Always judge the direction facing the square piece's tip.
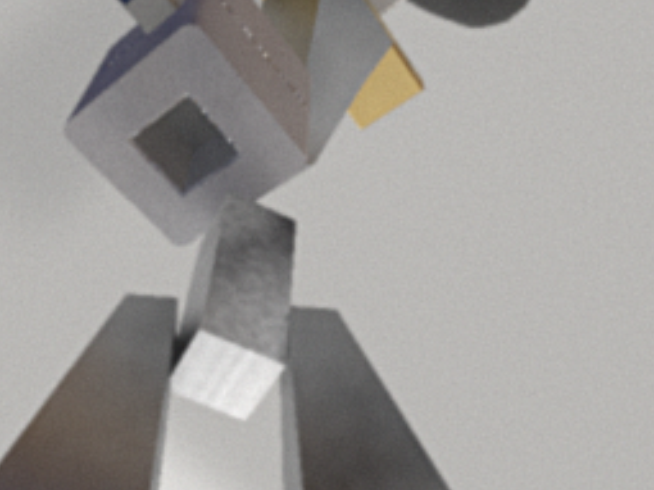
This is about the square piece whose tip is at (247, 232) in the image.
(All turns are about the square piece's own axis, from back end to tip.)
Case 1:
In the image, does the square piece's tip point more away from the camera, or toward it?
away
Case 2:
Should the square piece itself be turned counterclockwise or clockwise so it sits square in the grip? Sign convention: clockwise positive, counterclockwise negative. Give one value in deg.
+20
